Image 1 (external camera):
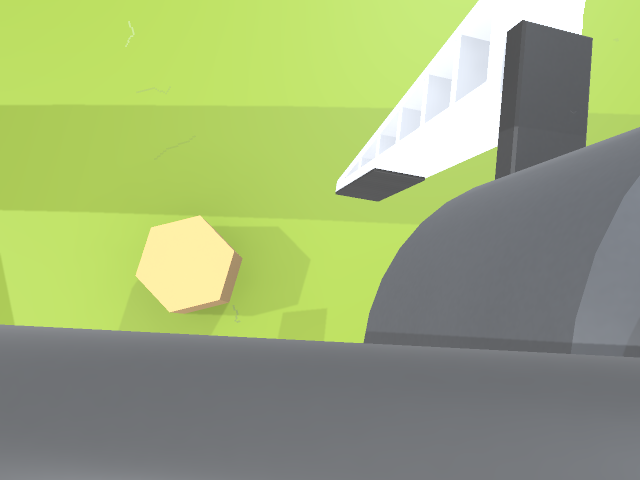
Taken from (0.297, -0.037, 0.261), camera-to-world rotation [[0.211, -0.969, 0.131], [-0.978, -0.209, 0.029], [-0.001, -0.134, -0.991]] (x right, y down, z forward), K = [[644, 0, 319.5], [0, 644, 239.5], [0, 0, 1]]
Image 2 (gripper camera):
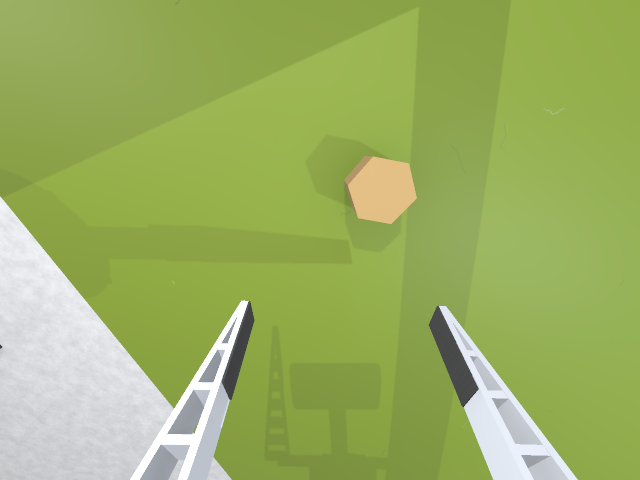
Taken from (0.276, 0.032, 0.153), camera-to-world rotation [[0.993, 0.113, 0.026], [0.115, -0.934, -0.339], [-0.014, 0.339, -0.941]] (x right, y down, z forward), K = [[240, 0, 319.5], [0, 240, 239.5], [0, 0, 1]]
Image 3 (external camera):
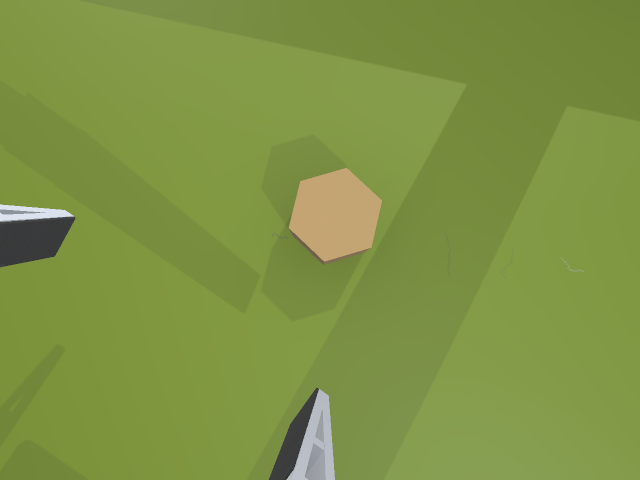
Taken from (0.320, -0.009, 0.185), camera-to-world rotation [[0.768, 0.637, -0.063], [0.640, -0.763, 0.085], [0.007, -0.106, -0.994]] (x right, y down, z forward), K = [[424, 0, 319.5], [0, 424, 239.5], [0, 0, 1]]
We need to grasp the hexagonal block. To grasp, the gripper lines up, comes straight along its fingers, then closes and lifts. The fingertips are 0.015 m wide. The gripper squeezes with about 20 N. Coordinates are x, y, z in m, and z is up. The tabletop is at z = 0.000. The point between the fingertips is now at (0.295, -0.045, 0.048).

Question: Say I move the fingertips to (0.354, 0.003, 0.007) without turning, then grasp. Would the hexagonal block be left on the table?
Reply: Yes
